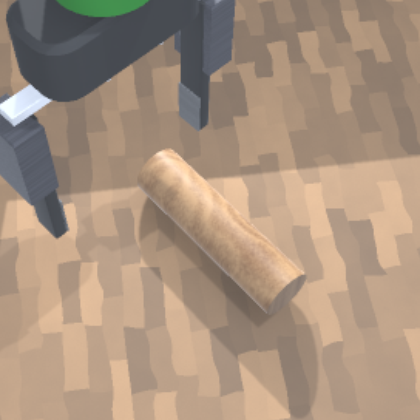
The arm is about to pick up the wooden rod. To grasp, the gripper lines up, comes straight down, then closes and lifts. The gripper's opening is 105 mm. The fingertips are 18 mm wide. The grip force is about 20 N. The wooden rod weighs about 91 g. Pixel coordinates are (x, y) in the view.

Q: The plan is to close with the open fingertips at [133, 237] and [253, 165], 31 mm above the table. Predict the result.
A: It slips out of the fingers as they lift.
